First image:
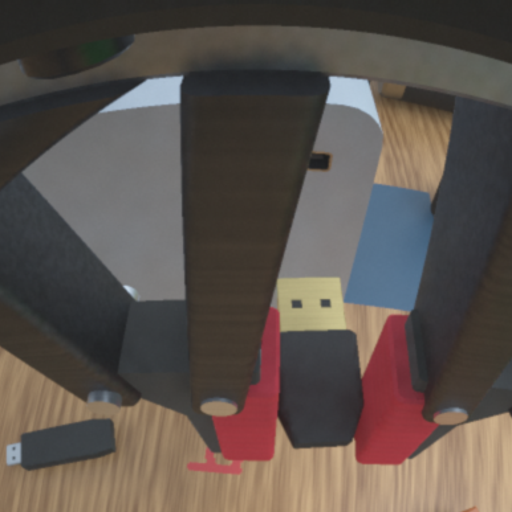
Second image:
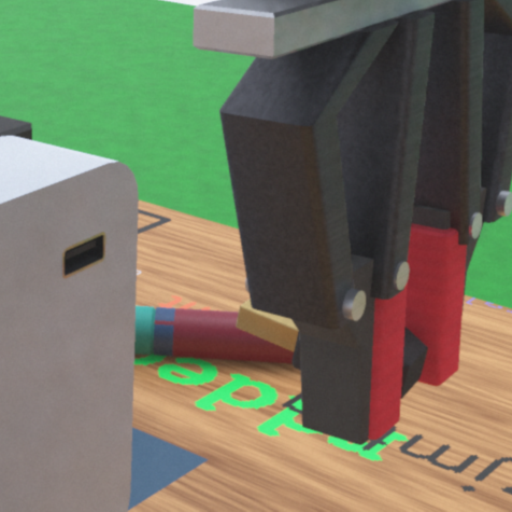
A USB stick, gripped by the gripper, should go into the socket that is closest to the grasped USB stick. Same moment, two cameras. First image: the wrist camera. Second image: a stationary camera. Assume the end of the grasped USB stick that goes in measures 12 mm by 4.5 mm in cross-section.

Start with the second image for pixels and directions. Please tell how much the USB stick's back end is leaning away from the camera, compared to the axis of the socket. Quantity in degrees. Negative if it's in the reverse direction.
8.3
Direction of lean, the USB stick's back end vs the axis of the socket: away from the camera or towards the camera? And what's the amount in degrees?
away, 8.3°
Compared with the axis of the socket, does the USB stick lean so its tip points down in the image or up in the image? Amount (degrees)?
up, 5.7°
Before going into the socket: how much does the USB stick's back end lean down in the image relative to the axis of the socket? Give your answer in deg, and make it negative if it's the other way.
5.7
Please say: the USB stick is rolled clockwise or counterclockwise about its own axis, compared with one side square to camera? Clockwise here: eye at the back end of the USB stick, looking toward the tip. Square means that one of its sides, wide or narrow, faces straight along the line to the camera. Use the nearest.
counterclockwise
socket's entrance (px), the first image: (302, 160)
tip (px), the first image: (307, 282)
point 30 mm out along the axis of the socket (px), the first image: (306, 248)
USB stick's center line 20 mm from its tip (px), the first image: (317, 381)
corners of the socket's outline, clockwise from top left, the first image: (275, 151), (330, 154), (328, 170), (275, 167)
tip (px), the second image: (252, 305)
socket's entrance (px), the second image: (84, 254)
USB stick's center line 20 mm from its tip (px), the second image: (352, 347)
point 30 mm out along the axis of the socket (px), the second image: (211, 292)
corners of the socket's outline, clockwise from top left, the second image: (64, 251), (103, 233), (103, 258), (63, 276)
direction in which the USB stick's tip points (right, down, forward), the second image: [-0.84, -0.30, 0.45]
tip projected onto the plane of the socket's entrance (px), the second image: (84, 255)
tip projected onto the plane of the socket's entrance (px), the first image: (302, 160)
